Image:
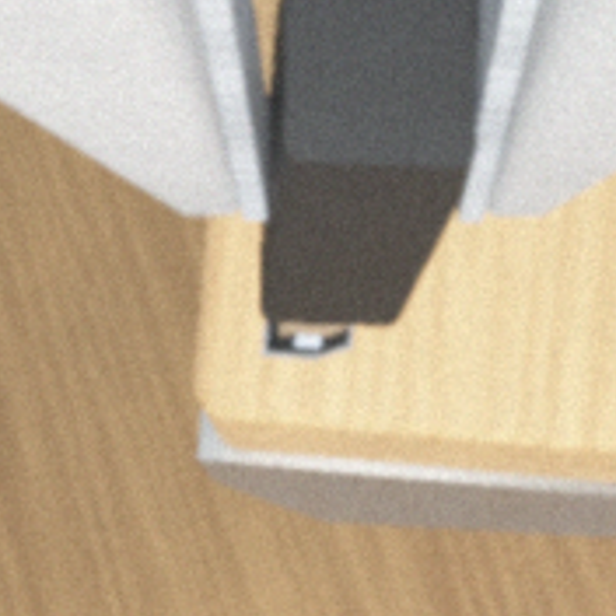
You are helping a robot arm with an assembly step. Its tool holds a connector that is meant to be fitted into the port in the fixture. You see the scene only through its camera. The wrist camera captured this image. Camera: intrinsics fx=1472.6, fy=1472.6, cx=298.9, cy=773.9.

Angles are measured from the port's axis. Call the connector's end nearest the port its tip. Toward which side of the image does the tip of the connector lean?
Left

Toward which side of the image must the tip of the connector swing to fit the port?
Right

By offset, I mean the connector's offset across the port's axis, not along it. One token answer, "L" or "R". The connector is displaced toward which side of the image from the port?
R

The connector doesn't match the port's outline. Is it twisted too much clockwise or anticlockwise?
anticlockwise

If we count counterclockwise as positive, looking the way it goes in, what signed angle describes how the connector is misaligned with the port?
4.3°
